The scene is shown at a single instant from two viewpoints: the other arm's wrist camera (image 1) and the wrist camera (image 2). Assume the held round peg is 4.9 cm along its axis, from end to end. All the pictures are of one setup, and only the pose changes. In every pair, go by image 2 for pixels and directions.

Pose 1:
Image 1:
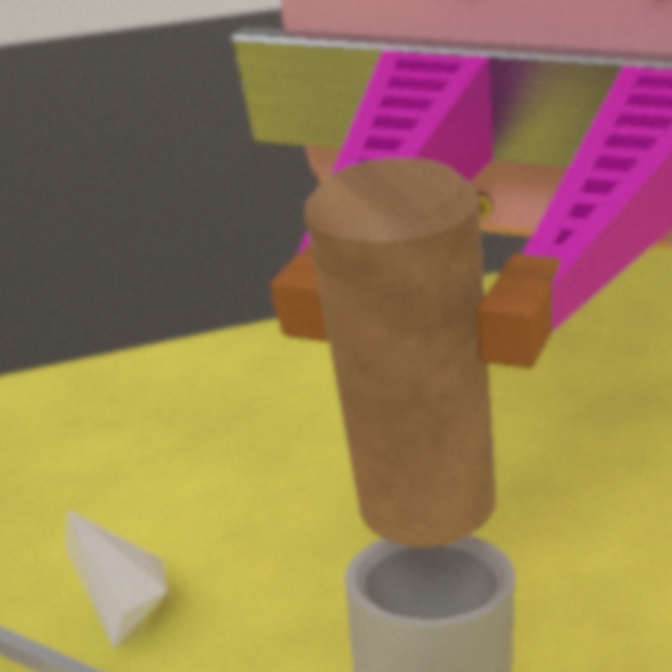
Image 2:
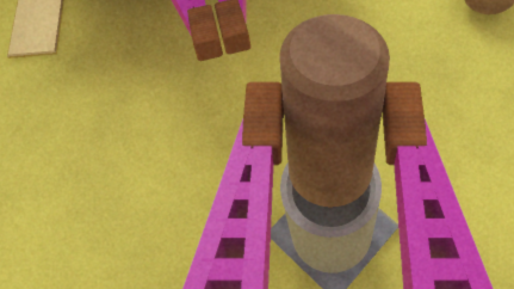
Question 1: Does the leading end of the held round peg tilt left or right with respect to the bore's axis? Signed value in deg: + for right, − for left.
-2
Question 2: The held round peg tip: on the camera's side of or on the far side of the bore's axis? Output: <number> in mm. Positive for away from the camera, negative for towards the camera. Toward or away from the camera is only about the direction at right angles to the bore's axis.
0.0
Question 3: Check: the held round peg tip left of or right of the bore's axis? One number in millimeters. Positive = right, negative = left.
-0.1
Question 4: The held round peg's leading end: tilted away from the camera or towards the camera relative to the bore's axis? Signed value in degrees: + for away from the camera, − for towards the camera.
-8
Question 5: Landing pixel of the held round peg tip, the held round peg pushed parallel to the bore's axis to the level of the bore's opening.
[330, 185]

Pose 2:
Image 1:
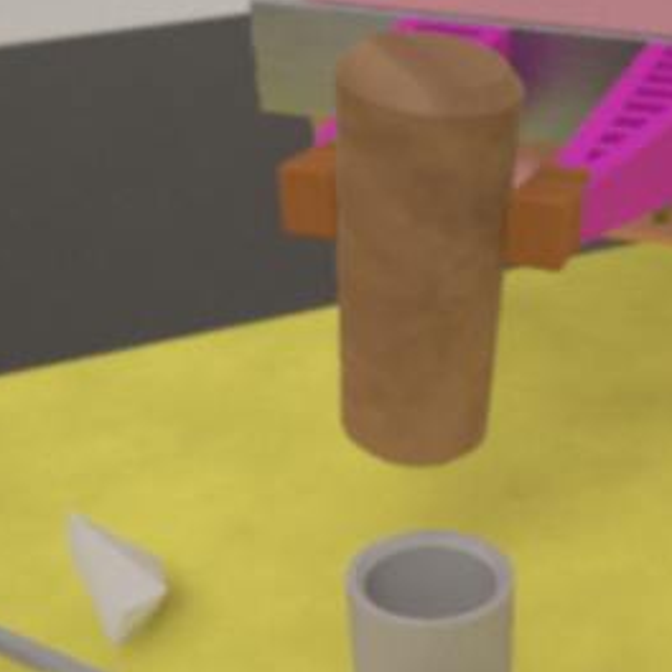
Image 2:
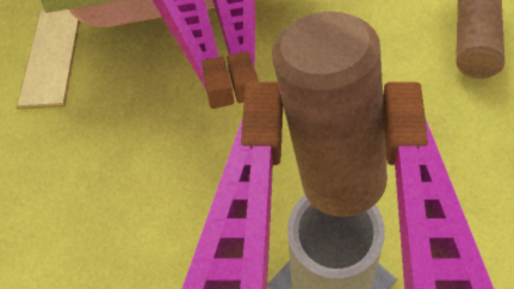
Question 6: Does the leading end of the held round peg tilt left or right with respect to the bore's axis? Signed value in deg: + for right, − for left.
8
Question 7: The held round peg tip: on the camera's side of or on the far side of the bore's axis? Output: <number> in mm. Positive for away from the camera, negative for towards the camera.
1.8
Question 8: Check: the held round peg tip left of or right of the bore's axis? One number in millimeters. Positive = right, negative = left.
1.1
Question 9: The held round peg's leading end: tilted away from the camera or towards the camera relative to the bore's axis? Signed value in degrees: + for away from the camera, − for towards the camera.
-6
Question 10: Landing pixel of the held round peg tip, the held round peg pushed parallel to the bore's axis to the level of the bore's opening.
[340, 223]

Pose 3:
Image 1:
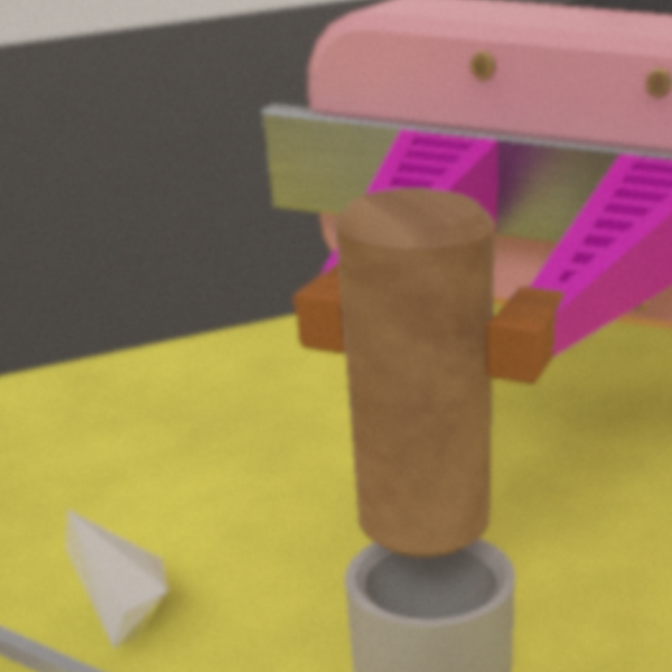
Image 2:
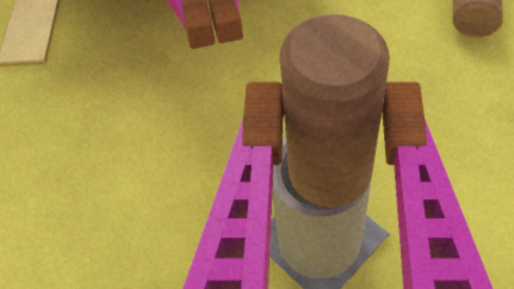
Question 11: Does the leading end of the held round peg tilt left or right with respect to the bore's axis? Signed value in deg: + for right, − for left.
0
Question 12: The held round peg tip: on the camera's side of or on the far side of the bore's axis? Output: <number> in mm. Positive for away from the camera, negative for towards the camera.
-4.1
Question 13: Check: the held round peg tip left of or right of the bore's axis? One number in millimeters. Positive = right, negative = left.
2.5
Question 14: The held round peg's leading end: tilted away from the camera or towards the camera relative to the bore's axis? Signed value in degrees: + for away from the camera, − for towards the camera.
0
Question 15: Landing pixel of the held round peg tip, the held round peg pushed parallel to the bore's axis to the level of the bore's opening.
[330, 181]
